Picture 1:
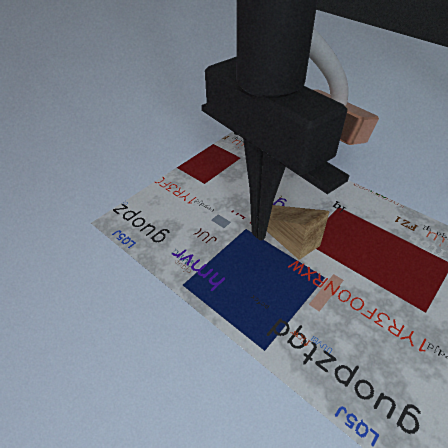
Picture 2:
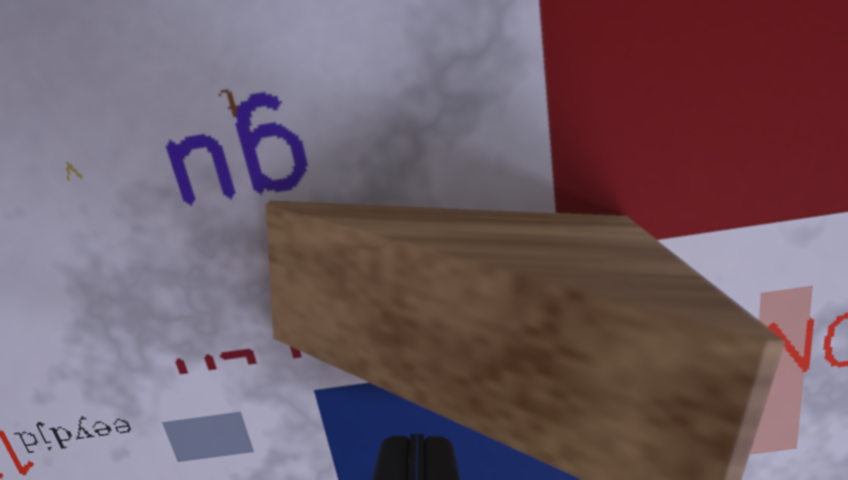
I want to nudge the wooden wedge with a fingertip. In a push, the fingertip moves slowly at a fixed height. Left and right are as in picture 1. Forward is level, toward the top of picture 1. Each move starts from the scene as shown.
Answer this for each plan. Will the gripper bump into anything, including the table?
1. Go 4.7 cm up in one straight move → No.
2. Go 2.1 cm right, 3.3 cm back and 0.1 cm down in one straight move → No.
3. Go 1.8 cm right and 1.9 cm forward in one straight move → Yes.
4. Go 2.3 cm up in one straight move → No.
